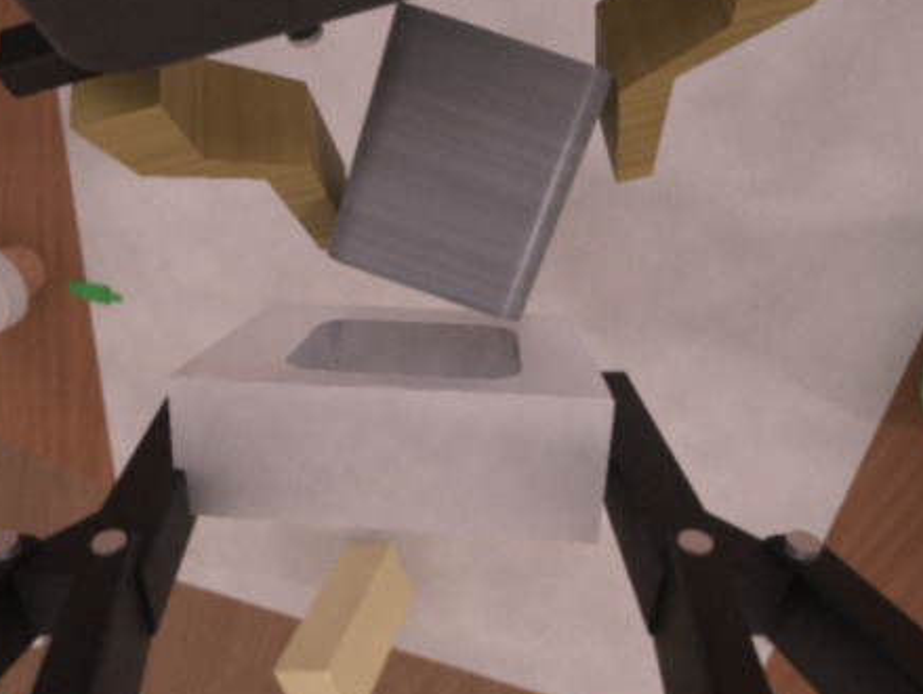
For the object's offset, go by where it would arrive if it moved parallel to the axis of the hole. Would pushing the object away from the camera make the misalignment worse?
Yes
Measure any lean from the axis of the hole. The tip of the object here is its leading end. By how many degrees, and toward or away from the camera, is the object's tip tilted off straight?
3 degrees, away from the camera.
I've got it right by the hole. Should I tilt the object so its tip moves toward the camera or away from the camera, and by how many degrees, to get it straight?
Tip toward the camera, 3°
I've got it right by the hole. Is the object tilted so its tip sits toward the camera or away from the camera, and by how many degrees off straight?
Tip away from the camera, 3°
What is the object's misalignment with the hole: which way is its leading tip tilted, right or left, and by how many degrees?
Left, 16 degrees
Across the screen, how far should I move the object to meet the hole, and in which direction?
3.6 mm to the left
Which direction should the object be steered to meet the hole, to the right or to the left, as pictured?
It should be steered to the left.
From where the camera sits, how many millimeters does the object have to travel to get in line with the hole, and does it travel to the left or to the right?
3.6 mm, to the left
